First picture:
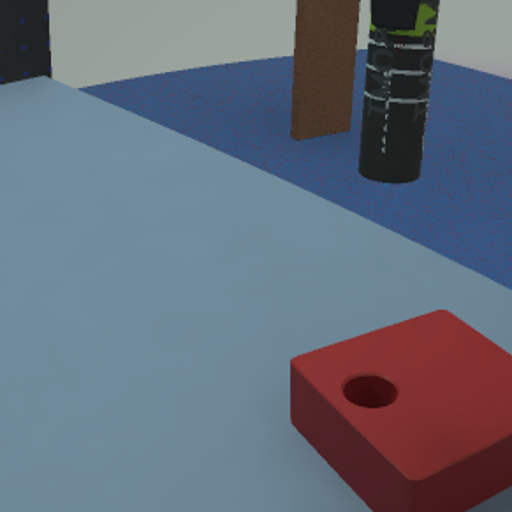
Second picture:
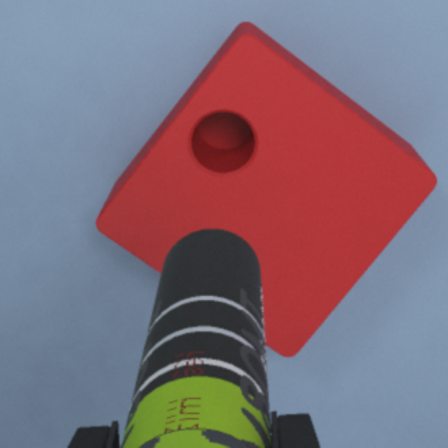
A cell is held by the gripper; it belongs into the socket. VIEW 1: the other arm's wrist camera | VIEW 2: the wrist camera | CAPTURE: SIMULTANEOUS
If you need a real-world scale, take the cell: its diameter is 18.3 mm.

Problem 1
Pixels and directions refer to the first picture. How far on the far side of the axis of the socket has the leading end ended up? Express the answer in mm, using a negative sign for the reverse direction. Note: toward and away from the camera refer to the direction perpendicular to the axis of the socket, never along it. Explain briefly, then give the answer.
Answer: The first picture: leading end at (389, 173), socket at (370, 389)
The second picture: leading end at (211, 273), socket at (223, 143)
Let g be the gap along the axis, d the offset away from the first picture's camera, and s the offset to the right in the first picture
s ≈ 0.1 mm
In the first picture it looks 63.4 mm out along the axis: 0.8 g + 0.6 d = 63.4
In the second picture it looks 0.0 mm across the axis (right is positive): 0.94 d + 0.33 s = 0.0
Solving: g = 79.3 mm, d = 0.0 mm
Answer: 0.0
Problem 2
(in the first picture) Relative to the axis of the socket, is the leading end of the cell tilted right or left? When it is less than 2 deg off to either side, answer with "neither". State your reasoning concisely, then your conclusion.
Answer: Leading end at (389, 173)
30 mm back along its center line: (398, 74)
If it were straight, that would be at (398, 75)
The difference has a component of 0.0 px right
At about 3.58 px/mm, that's 0.0 / 3.58 = 0.0 mm
Its rear end leans asin(0.0 / 30) = 0° that way
Answer: neither
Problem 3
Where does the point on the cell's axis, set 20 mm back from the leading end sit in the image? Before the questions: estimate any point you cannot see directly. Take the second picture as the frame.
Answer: (206, 336)
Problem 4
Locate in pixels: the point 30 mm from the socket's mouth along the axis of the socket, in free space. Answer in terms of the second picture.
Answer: (220, 179)
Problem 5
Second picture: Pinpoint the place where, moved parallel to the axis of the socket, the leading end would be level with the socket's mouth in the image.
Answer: (223, 143)
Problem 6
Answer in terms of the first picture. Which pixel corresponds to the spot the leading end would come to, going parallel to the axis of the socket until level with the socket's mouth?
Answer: (370, 389)
